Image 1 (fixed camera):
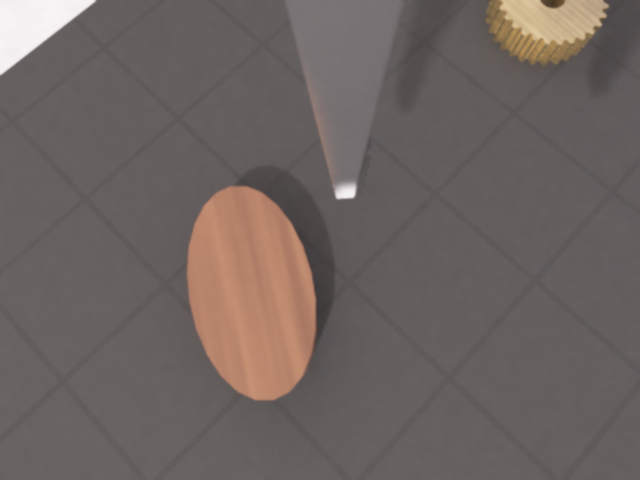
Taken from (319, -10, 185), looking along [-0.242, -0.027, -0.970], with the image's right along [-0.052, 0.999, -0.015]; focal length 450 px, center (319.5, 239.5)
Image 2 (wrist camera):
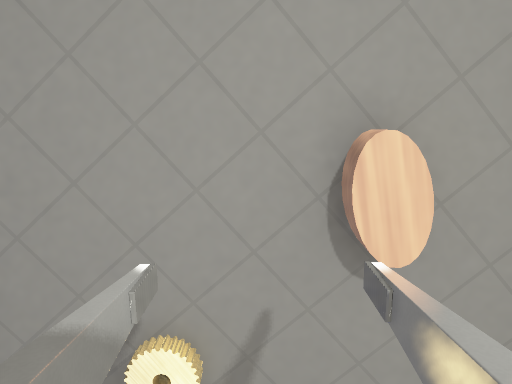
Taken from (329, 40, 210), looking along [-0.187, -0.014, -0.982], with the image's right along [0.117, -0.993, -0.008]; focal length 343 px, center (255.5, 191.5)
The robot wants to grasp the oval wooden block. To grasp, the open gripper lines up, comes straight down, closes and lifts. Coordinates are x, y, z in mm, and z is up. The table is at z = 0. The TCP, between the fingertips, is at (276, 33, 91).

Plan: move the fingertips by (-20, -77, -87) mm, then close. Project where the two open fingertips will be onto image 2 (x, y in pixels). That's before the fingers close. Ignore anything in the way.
(316, 261) and (437, 260)

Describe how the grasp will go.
A finger catches its edge, and pushes it aside.
